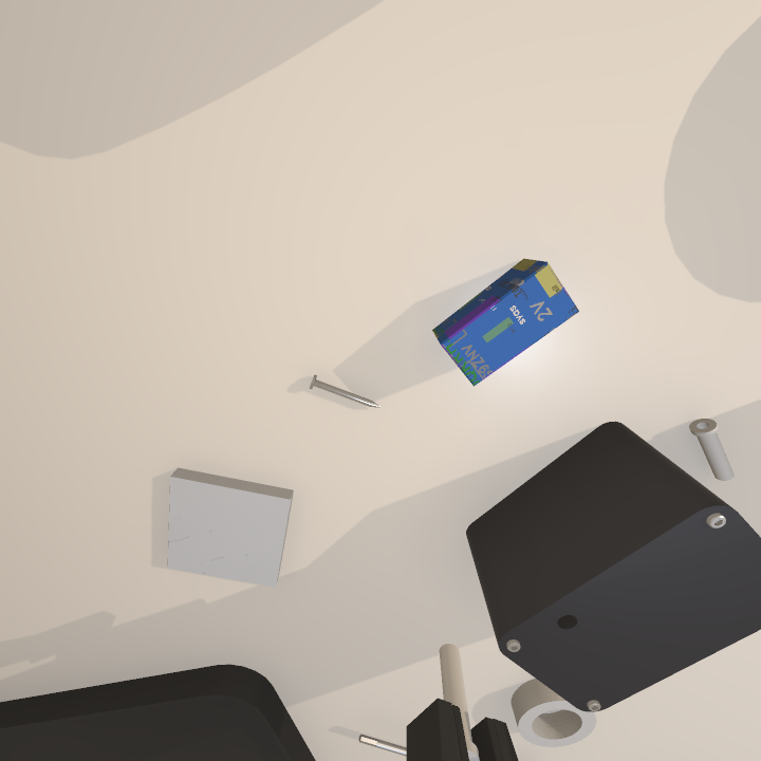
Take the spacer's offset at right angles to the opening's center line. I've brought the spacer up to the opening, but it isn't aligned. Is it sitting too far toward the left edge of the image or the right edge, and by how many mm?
The left edge, 37 mm
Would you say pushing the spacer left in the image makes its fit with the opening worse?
Yes
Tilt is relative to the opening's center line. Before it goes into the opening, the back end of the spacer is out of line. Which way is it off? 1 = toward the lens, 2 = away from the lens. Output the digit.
1
